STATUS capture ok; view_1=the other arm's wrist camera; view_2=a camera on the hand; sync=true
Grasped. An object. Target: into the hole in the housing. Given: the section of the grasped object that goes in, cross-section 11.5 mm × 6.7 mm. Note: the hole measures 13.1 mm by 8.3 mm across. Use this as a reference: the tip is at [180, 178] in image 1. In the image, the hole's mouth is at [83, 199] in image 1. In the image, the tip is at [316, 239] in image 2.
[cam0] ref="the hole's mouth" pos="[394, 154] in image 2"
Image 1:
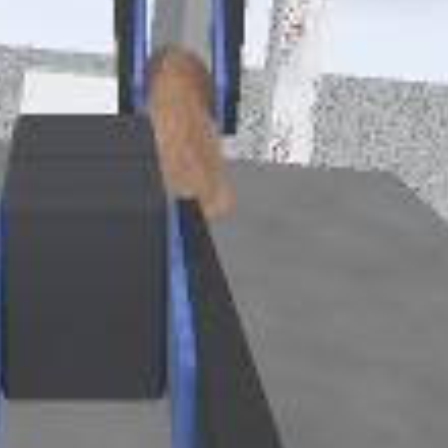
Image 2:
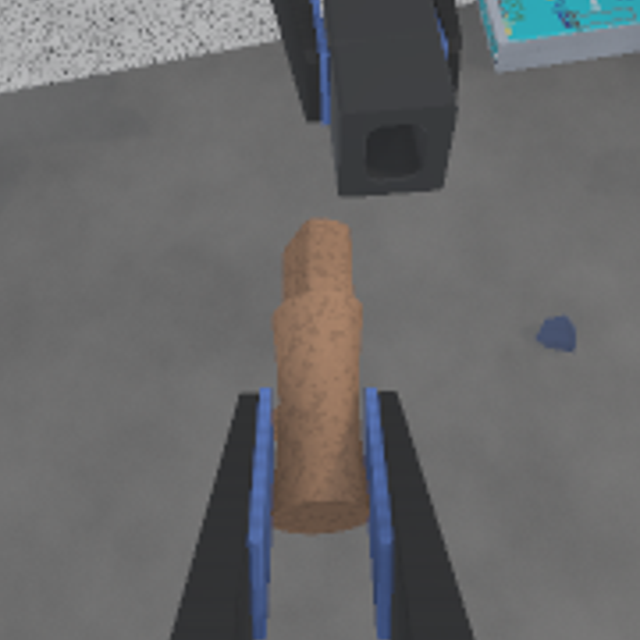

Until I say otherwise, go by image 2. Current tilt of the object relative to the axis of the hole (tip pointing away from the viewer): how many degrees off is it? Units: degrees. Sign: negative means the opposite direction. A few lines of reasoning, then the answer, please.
If it were straight, the object would be seen about 60° from end-on
It's seen about 59° from end-on
Its back end leans 60 - 59 = 1° toward the viewer, so its tip points away from the viewer
Final answer: 1

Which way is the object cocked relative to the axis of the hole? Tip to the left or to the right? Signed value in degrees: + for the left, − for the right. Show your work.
Tip at [316, 239]
30 mm back along its center line: [319, 460]
If it were straight, that would be at [340, 459]
The difference has a component of 20.6 px to the left
At about 8.48 px/mm, that's 20.6 / 8.48 = 2.4 mm
Its back end leans asin(2.4 / 30) = 5° that way, so its tip points to the right
Final answer: -5

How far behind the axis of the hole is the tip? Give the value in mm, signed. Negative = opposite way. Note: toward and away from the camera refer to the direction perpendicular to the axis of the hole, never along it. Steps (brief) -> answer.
Image 2: tip at [316, 239], hole at [394, 154]
Image 1: tip at [180, 178], hole at [83, 199]
Let g be the gap along the axis, d the offset away from image 2's camera, and s the offset to the right in image 2
s ≈ -12.5 mm
In image 2 it looks 9.6 mm out along the axis: 0.82 g + 0.57 d + 0.03 s = 9.6
In image 1 it looks 2.6 mm out along the axis: 0.4 g - 0.91 d + 0.1 s = 2.6
Solving: g = 11.6 mm, d = 0.9 mm
Final answer: 0.9

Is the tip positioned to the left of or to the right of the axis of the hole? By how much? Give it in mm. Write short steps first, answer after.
Tip at [316, 239], hole at [394, 154]
Gap along the axis ≈ 11.5 mm
Pushed straight in, it lands at [308, 170]
Its miss has a component of 87.5 px to the left
Scale that way ≈ 6.98 px/mm
Offset = 87.5 / 6.98 = 12.5 mm
Final answer: Left, 12.5 mm

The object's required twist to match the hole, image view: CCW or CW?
CCW

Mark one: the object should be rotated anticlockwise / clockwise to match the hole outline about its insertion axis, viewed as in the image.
anticlockwise

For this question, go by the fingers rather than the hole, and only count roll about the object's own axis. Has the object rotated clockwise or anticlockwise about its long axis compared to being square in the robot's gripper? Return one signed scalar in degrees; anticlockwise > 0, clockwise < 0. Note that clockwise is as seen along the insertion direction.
-23
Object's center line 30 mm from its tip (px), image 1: [178, 100]
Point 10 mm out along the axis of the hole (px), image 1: [83, 166]
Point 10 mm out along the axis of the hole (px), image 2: [405, 214]
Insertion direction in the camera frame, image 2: [-0.07, -0.80, 0.59]
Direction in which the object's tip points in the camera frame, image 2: [0.01, -0.80, 0.60]
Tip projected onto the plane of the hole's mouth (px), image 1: [189, 217]

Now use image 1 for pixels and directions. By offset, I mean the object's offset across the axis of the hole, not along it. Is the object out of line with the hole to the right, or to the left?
right

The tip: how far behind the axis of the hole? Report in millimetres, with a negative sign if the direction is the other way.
3.7

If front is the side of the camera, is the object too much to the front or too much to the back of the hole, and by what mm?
Too much to the back, 3.7 mm.
